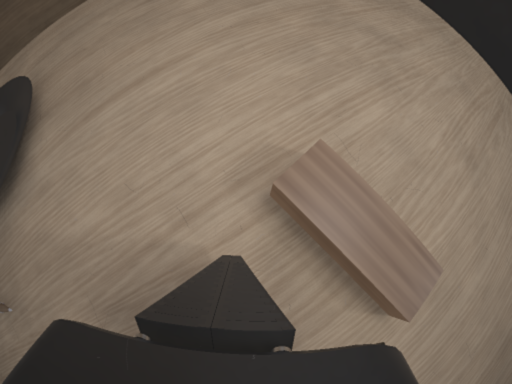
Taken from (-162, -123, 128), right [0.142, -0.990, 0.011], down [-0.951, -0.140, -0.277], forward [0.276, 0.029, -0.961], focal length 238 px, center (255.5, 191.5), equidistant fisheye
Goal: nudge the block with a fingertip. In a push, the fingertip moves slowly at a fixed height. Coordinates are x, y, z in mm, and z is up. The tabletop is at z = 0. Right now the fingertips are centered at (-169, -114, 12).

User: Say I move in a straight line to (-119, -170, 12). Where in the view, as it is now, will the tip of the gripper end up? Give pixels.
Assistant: (349, 187)

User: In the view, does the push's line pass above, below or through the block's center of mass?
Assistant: Above it

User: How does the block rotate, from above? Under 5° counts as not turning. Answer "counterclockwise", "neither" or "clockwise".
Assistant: clockwise

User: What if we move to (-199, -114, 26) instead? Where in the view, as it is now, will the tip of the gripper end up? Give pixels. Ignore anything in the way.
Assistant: (219, 336)

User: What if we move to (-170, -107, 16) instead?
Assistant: (215, 269)
